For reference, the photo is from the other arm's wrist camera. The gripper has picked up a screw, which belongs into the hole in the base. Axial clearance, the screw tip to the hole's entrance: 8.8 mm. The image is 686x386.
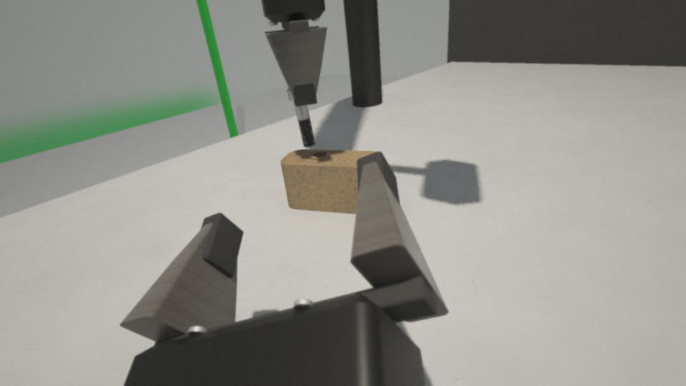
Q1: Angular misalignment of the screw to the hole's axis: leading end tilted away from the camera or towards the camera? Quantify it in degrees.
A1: Away, 1 degree
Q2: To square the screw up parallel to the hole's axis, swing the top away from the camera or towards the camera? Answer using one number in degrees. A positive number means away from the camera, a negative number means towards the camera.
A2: 1
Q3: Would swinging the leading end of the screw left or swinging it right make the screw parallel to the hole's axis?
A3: Left
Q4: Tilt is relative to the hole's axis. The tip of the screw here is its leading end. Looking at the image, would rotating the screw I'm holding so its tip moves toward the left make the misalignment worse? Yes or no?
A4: No
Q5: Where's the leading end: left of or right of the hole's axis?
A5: Left
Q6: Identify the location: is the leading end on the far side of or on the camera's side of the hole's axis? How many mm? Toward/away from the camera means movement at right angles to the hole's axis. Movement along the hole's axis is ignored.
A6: Unclear from this view: somewhere between 3.0 mm to the camera's side and 7.0 mm to the far side. A closer look or another angle would help.
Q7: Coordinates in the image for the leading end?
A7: (309, 145)
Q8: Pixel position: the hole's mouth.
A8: (319, 154)
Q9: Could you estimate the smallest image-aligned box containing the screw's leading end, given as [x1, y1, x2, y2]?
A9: [303, 142, 315, 147]
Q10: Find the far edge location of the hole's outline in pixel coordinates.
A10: (319, 151)
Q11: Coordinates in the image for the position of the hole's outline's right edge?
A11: (327, 153)
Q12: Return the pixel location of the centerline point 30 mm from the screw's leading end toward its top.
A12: (301, 107)
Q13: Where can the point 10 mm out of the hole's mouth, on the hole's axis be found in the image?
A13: (318, 142)
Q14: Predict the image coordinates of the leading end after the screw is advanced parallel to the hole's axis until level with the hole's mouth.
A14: (311, 155)
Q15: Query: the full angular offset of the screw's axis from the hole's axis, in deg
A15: 4 degrees
